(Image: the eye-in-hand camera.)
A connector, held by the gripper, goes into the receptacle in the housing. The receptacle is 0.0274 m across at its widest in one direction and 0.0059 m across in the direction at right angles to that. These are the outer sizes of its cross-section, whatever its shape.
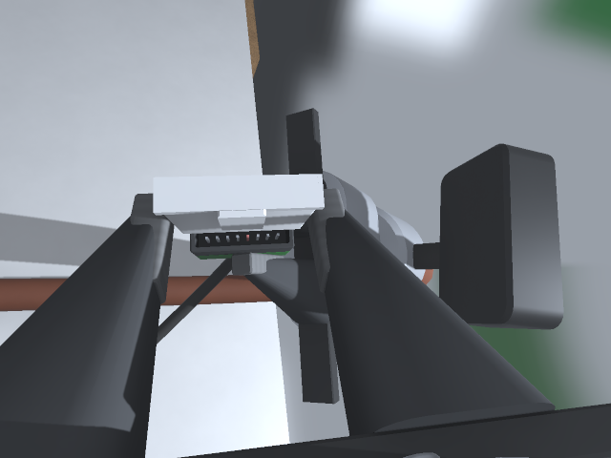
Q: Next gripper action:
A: It's lined up and straight, so slide it straight in.
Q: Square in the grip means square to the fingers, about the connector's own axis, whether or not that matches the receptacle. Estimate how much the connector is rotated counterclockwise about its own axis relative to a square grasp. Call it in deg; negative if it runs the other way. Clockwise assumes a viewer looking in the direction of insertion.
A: 0
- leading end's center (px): [242, 219]
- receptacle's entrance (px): [242, 235]
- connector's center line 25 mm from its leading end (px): [241, 194]
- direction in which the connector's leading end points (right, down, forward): [-0.15, 0.17, 0.97]
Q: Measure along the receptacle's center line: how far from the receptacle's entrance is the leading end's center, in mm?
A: Hard to tell from nearly end-on: roughly 19 to 32 mm. A look from the side would help.
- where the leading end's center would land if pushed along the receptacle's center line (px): [242, 235]
